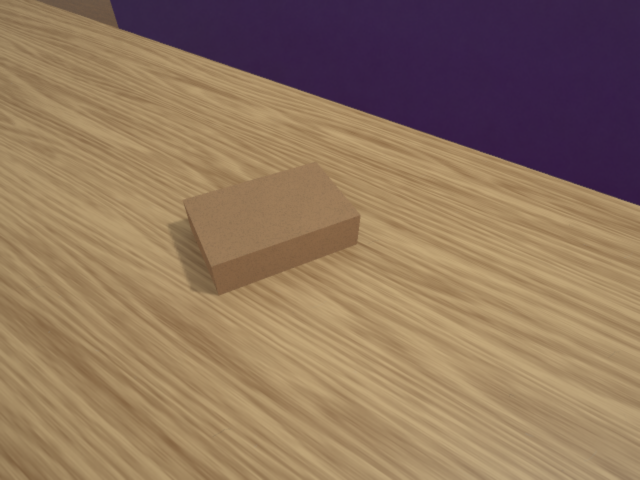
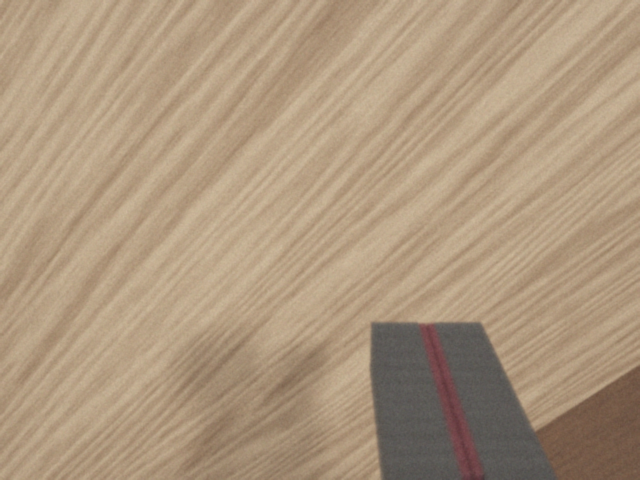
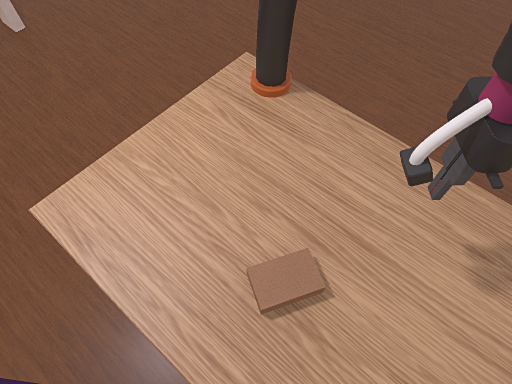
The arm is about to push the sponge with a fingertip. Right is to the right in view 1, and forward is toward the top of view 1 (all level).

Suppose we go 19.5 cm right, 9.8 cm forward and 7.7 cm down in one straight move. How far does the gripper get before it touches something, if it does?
All the way
